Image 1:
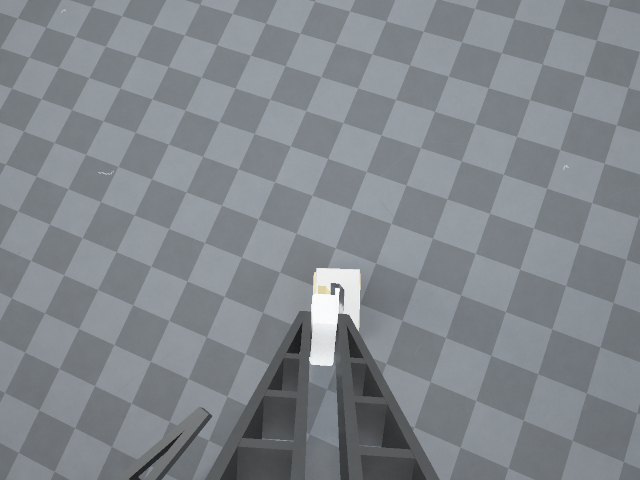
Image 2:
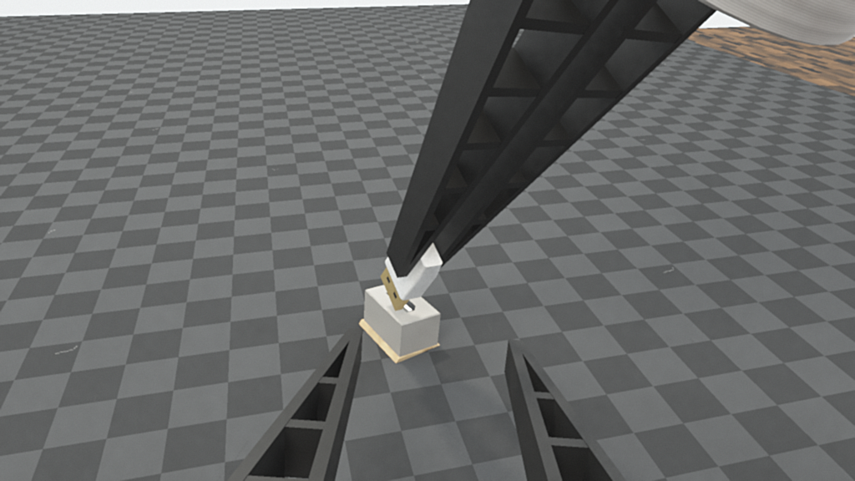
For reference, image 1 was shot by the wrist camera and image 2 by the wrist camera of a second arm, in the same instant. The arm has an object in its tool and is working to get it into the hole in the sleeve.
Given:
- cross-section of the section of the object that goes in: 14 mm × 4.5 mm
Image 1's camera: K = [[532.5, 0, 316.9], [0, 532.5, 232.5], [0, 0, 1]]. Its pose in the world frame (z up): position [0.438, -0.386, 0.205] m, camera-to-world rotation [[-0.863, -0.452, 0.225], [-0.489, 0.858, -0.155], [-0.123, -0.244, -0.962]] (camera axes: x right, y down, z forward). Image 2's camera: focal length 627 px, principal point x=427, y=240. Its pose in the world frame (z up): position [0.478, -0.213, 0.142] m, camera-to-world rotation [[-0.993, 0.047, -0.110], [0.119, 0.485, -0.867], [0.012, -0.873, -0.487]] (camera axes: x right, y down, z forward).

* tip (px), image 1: x=322, y=304
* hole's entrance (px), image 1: x=336, y=303
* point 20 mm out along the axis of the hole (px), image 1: x=336, y=296
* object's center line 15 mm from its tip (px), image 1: x=323, y=323
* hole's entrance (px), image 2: x=402, y=300
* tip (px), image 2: x=392, y=292
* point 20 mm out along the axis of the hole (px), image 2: x=405, y=251
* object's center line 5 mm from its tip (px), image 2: x=398, y=285
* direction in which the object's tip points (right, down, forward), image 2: [-0.40, 0.56, 0.73]
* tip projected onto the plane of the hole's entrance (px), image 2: x=392, y=305
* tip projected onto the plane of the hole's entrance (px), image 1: x=323, y=305
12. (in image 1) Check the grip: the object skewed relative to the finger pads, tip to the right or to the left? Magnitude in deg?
0 degrees
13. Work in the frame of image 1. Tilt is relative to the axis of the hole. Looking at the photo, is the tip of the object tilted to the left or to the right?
To the left.
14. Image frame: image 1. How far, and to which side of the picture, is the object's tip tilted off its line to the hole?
2° to the left
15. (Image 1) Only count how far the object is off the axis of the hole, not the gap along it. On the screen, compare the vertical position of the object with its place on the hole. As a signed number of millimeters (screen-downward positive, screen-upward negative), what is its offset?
+0.9 mm
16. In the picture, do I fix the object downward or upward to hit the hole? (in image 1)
Fix it upward in the picture.
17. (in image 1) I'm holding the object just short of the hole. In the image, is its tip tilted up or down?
Up
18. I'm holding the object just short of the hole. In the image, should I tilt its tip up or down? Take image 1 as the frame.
Down
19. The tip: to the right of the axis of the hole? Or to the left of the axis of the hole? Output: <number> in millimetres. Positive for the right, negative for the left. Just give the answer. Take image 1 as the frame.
-4.9
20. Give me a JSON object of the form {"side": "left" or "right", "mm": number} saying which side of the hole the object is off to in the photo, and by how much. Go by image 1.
{"side": "left", "mm": 4.9}
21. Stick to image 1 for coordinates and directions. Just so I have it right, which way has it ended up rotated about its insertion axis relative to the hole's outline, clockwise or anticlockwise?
Clockwise
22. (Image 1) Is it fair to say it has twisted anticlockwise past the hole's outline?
No
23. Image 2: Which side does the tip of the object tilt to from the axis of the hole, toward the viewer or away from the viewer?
away
